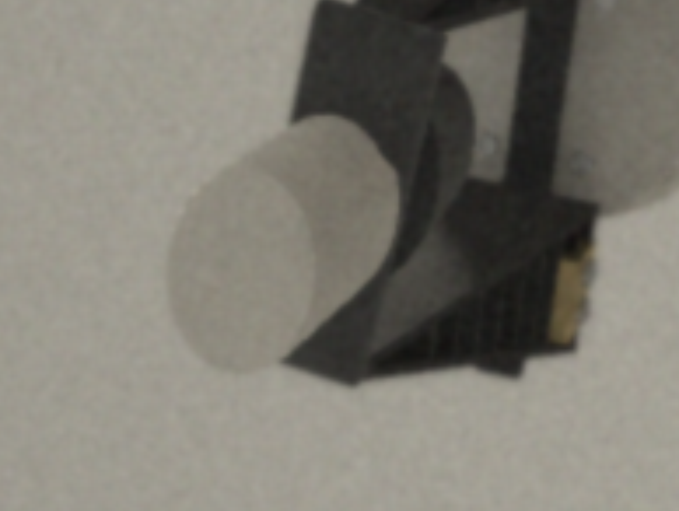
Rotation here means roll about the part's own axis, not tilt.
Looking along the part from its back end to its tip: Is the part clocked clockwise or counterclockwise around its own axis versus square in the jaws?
counterclockwise
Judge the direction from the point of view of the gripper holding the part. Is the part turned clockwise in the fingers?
no
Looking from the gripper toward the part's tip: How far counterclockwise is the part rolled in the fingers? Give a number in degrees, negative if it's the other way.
7
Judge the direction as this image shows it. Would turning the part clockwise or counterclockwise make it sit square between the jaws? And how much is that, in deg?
7° counterclockwise
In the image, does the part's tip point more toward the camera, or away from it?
toward
